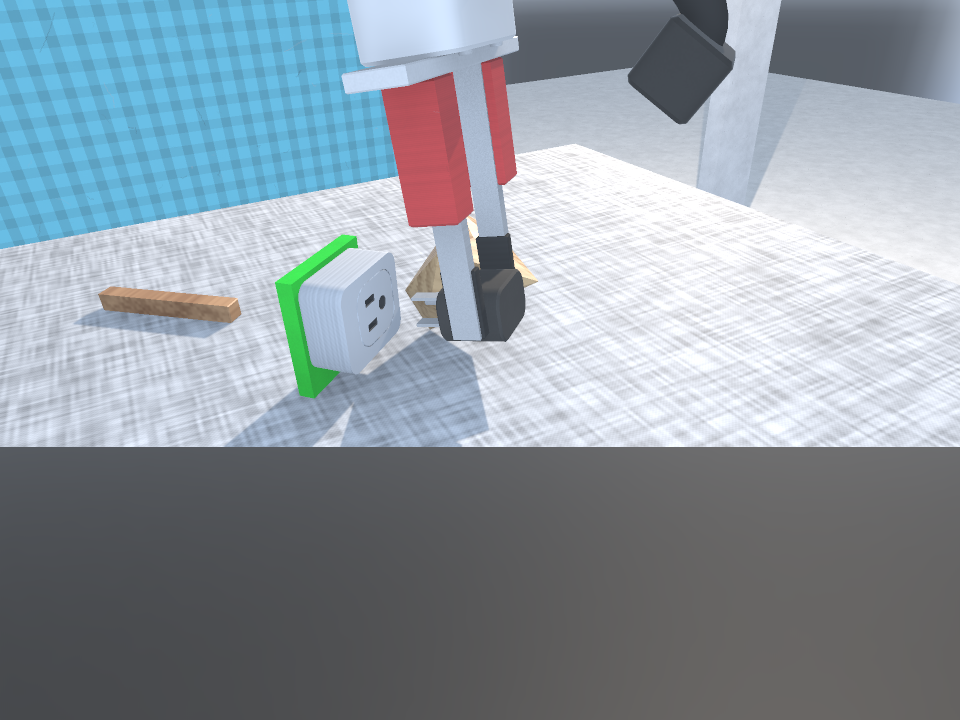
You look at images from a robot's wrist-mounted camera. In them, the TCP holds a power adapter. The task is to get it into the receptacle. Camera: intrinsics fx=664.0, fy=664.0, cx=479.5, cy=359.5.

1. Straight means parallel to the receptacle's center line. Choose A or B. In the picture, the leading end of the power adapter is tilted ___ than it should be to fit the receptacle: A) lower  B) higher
A

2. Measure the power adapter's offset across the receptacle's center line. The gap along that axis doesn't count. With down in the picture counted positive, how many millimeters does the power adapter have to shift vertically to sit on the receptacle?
4.2 mm

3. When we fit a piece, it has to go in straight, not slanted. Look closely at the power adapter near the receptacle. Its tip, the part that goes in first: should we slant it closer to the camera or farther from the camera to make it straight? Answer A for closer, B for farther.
A
